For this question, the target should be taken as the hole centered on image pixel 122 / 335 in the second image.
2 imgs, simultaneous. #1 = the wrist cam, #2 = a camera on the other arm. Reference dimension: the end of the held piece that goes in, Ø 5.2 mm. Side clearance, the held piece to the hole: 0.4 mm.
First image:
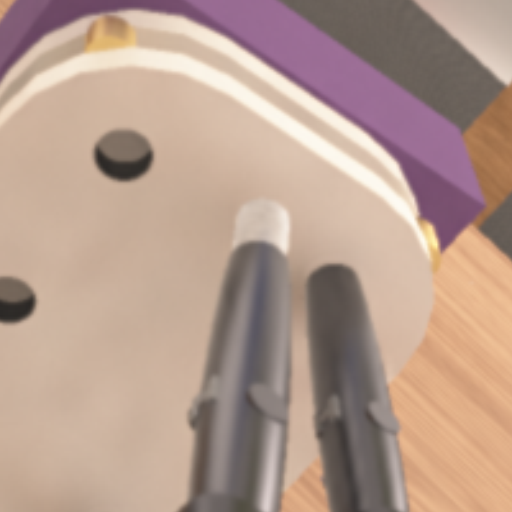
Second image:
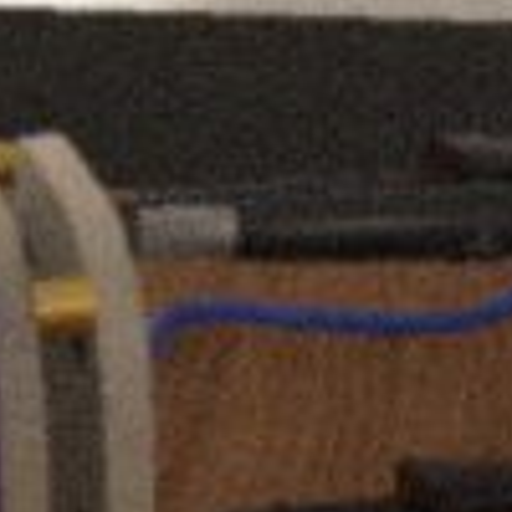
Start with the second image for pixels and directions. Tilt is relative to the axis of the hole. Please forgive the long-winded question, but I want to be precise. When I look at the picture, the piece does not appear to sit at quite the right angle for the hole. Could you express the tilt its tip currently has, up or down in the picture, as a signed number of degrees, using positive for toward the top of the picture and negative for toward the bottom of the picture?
+3°

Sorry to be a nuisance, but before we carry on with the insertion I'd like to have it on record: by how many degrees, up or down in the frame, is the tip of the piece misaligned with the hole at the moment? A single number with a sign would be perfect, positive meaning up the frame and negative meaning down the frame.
+3°

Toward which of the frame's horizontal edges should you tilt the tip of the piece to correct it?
Toward the bottom edge

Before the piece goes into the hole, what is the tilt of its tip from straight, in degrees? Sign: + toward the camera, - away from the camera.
-5°

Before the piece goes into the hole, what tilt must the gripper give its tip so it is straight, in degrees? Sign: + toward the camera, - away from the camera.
+5°

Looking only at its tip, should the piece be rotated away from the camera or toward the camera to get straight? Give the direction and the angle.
Toward the camera, 5°

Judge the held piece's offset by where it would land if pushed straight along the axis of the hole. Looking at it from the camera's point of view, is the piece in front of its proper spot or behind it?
behind

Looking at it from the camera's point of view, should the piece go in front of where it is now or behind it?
front

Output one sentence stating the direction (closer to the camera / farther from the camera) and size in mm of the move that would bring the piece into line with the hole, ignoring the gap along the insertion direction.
Move it 11 mm closer to the camera.

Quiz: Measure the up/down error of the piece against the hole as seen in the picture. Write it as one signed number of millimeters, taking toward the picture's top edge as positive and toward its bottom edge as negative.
+9 mm

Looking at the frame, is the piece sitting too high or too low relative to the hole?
Too high

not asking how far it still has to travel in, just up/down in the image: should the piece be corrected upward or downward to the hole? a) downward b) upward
a
